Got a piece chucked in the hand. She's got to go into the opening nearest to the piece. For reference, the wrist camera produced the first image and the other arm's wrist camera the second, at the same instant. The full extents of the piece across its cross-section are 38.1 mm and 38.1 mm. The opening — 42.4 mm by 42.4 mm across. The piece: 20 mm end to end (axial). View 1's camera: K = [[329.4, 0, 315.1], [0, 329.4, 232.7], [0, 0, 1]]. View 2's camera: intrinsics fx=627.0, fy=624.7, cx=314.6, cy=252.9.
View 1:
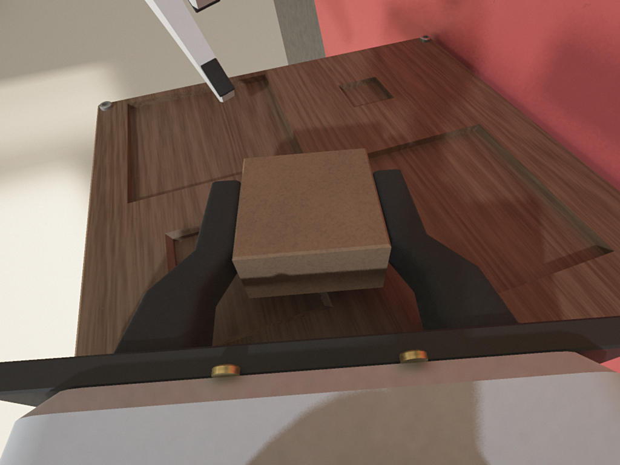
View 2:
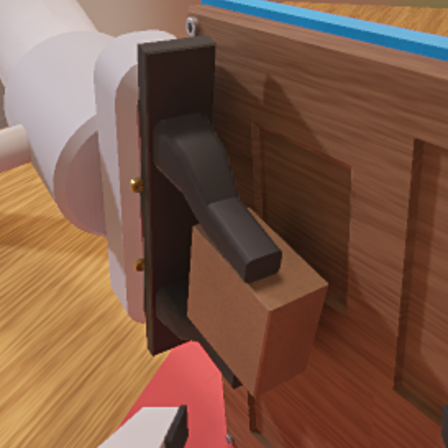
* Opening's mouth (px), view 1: (241, 267)
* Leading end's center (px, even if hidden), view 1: (312, 240)
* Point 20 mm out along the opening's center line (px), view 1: (225, 230)
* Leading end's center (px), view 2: (279, 289)
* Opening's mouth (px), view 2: (297, 216)
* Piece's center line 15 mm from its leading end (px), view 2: (238, 307)
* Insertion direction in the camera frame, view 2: [0.79, -0.30, 0.53]
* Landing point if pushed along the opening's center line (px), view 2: (294, 283)
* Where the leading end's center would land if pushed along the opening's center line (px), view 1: (313, 250)
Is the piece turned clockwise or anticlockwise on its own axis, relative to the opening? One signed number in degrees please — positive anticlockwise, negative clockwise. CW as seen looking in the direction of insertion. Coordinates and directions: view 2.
-15
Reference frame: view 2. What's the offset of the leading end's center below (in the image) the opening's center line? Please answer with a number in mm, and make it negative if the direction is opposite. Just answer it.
18.5
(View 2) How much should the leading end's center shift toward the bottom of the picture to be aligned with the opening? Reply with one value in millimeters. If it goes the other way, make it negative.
-18.5
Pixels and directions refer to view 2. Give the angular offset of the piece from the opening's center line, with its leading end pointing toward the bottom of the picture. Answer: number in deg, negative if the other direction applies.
-1
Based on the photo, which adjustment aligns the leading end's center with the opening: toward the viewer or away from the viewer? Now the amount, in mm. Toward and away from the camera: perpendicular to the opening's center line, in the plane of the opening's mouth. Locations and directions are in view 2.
15.5 mm toward
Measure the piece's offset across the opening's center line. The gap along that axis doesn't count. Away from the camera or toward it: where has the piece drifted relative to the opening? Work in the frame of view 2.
Away from it
